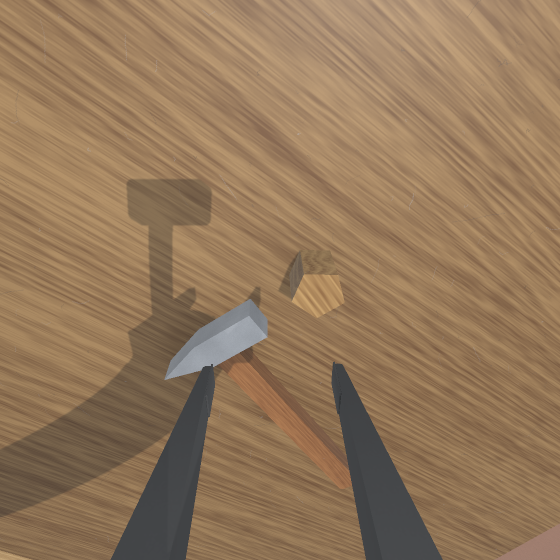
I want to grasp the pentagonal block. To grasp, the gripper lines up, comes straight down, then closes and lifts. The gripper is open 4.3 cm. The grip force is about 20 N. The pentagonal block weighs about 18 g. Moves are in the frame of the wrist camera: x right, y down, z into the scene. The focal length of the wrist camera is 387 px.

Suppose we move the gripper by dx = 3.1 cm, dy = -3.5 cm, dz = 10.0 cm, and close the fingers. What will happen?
The fingers miss it, and close on air.

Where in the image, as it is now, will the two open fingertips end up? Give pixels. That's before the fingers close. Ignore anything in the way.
[291, 278] and [360, 277]

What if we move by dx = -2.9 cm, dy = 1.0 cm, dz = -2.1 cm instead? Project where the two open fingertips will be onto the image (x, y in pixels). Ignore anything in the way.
[108, 423] and [246, 421]

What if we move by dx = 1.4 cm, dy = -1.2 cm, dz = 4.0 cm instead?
[259, 327] and [350, 326]

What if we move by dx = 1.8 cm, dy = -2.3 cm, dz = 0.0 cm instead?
[264, 310] and [382, 308]

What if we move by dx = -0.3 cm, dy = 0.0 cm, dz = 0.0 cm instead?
[207, 374] and [325, 372]

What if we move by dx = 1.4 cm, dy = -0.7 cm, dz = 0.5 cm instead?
[253, 351] and [367, 349]

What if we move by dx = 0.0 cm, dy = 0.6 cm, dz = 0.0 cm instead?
[214, 391] and [332, 389]

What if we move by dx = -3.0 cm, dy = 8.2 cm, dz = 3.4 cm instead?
[160, 537] and [255, 535]

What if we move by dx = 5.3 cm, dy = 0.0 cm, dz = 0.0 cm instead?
[359, 374] and [475, 372]
